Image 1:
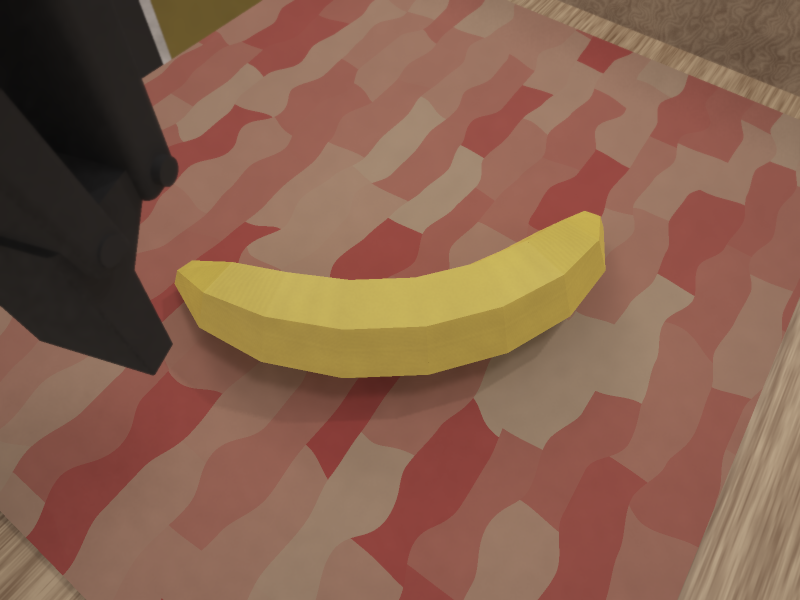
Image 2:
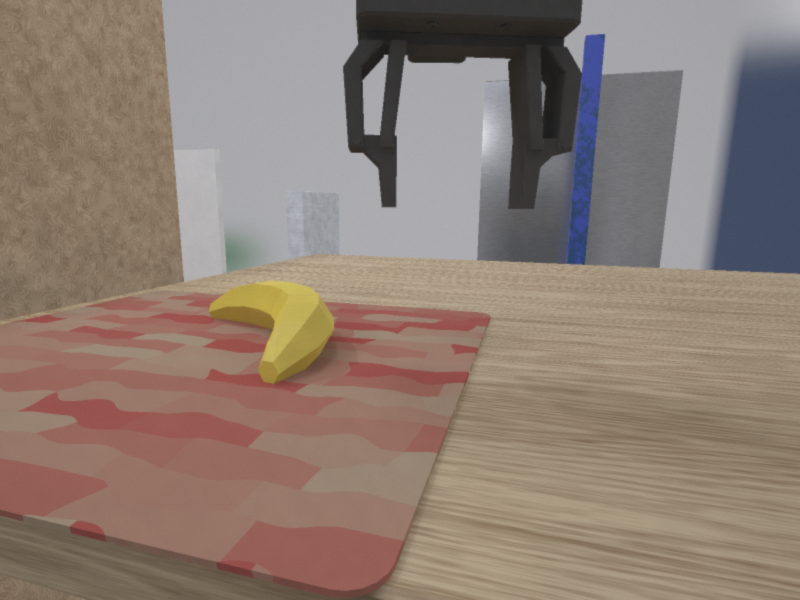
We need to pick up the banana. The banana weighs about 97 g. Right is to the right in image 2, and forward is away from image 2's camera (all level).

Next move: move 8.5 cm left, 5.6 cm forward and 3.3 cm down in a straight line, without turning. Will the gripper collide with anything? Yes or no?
No
